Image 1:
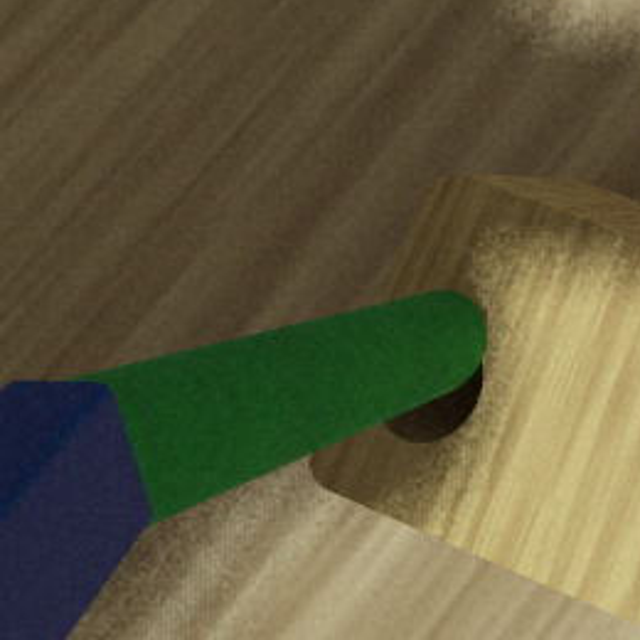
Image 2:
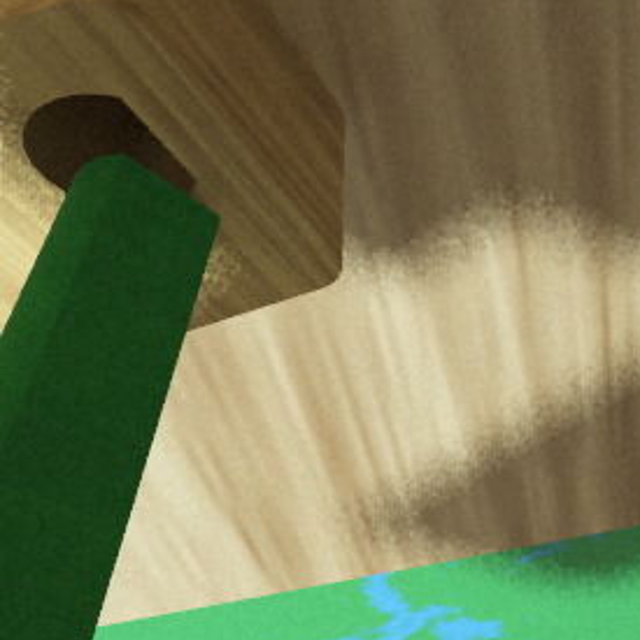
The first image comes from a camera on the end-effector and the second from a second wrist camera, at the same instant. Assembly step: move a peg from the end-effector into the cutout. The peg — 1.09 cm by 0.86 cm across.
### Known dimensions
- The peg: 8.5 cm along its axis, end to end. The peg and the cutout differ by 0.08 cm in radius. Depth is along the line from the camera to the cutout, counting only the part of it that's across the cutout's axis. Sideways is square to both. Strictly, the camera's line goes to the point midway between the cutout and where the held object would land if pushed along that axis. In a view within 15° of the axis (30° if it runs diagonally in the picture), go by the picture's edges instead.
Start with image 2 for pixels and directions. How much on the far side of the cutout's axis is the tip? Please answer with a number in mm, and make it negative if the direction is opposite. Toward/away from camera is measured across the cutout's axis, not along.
+3.1

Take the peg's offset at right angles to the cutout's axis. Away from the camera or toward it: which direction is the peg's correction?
Toward the camera.

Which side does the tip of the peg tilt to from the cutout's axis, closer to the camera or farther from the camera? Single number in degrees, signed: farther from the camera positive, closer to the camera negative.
-4

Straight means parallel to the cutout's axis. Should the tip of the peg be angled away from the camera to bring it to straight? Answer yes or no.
yes

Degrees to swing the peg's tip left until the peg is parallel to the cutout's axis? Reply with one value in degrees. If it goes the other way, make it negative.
+4

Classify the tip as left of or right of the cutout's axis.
Right

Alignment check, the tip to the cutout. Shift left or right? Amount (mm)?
3.1 mm left

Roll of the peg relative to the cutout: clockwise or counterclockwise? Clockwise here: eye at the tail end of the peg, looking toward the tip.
Counterclockwise
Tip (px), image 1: [436, 342]
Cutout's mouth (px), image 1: [428, 380]
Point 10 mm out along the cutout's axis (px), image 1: [369, 398]
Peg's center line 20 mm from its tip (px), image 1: [326, 380]
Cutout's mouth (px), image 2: [115, 154]
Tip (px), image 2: [149, 201]
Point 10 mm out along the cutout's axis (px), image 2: [97, 223]
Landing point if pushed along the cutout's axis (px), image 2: [151, 190]
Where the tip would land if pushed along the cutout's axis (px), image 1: [445, 340]
